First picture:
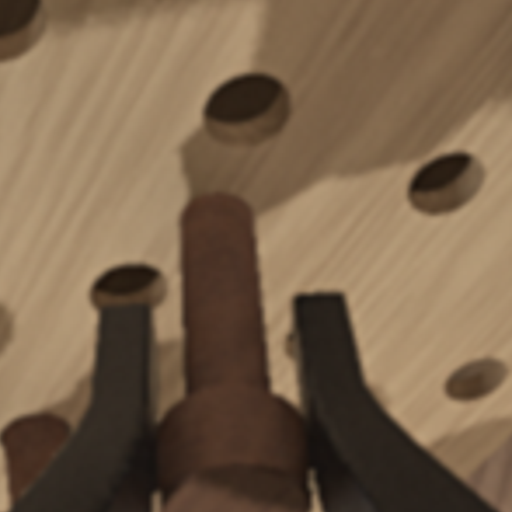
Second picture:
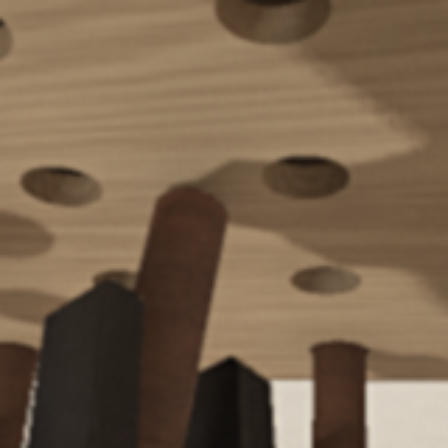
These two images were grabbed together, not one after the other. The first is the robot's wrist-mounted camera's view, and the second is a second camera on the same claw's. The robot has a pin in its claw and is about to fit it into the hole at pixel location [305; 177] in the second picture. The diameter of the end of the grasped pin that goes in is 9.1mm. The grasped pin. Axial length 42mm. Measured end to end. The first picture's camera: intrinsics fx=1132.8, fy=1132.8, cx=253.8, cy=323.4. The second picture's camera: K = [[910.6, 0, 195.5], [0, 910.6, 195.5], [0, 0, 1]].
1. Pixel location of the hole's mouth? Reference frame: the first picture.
(247, 111)
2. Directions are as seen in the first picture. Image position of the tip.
(216, 212)
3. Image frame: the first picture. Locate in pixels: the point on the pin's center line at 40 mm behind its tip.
(235, 495)
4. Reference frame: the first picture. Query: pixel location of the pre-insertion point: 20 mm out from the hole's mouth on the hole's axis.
(290, 230)
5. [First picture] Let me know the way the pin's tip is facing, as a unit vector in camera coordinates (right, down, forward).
[-0.07, -0.74, 0.67]
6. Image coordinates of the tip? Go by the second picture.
(193, 201)
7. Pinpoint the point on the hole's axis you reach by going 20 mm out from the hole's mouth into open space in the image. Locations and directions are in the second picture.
(302, 343)
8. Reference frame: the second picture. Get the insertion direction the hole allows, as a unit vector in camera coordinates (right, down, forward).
[0.07, -0.88, 0.48]
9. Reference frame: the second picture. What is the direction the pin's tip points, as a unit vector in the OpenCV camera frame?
[0.18, -0.81, 0.56]
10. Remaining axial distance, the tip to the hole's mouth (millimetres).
1 mm
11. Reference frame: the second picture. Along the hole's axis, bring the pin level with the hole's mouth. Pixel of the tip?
(194, 197)
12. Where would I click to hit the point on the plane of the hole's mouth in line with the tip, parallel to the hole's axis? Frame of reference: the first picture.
(215, 209)
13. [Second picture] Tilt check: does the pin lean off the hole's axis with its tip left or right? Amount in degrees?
Right, 6.3°
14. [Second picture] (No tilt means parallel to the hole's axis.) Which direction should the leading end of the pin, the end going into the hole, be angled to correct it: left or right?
left
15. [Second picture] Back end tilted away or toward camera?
toward
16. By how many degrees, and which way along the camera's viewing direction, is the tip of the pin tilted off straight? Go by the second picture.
6.2° away from the camera
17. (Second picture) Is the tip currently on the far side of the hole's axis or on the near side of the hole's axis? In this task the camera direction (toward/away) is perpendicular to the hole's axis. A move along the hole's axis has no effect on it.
Far side
